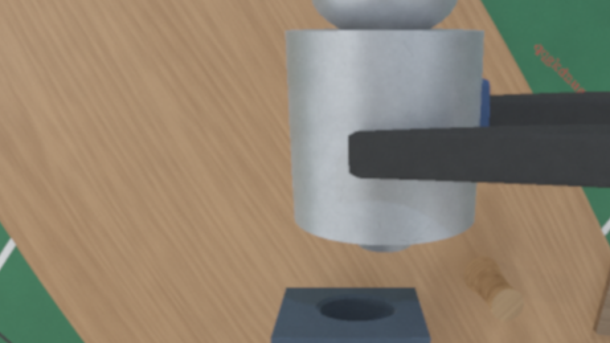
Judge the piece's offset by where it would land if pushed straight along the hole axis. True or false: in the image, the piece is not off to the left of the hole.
True

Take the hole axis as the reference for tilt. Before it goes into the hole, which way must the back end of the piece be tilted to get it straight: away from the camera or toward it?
The back end must be tilted 5.7° away from the camera.
